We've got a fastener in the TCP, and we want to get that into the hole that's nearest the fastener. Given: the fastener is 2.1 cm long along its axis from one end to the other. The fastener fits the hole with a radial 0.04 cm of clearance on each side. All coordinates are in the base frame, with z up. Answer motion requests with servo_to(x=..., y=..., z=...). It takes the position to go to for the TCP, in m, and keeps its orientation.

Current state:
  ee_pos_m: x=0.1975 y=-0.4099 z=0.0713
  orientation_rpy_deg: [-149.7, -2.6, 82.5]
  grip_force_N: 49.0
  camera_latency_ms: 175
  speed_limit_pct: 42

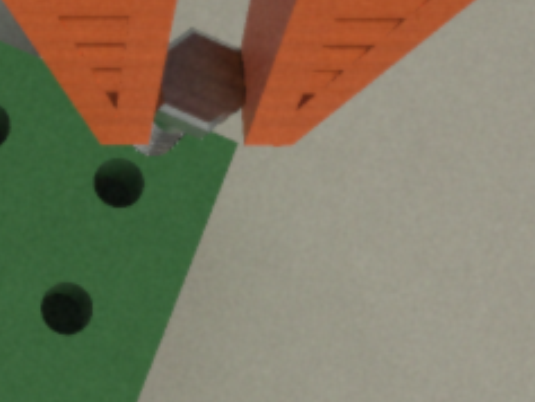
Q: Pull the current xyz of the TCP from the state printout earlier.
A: x=0.1975 y=-0.4099 z=0.0713
